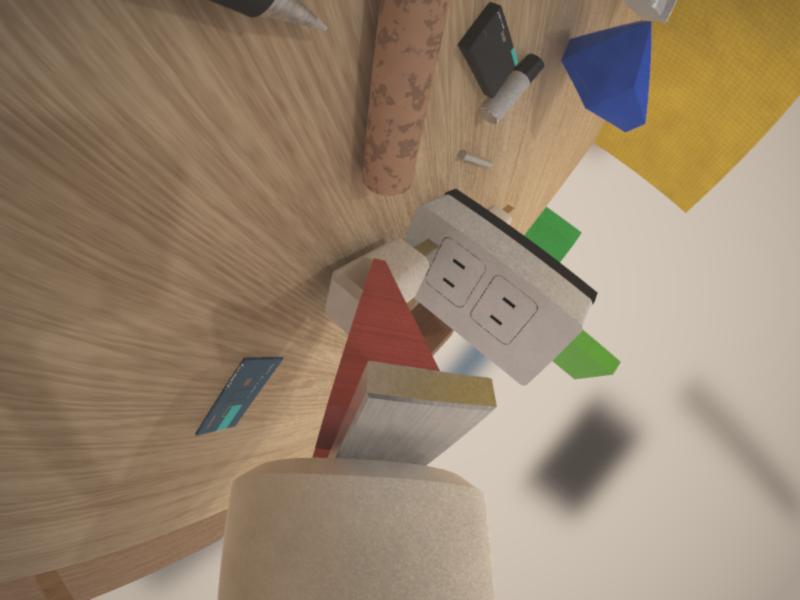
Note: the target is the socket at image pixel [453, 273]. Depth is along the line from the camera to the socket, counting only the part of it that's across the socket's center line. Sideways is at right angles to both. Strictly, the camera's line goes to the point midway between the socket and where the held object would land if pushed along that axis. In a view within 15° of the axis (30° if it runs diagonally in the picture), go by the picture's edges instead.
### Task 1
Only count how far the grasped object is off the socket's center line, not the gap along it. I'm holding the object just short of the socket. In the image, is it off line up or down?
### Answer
up
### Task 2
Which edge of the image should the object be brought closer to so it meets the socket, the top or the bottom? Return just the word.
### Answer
bottom
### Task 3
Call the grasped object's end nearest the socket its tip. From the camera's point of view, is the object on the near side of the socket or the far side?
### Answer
The far side.
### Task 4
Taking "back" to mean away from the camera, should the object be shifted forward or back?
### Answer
forward
